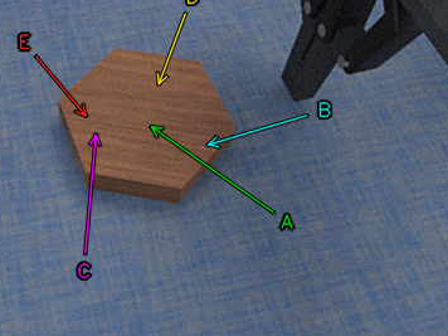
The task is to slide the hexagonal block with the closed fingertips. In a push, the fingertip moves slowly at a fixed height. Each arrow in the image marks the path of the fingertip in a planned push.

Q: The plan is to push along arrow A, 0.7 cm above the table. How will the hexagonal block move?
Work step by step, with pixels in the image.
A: The push goes from (273, 212) to (151, 126).
In the image, it goes mostly left.
The center of mass is at (144, 122).
The push's line passes through the center of mass.
Pushing left, through the center of mass, slides it with almost no turn.
Answer: It slides along with almost no turn.
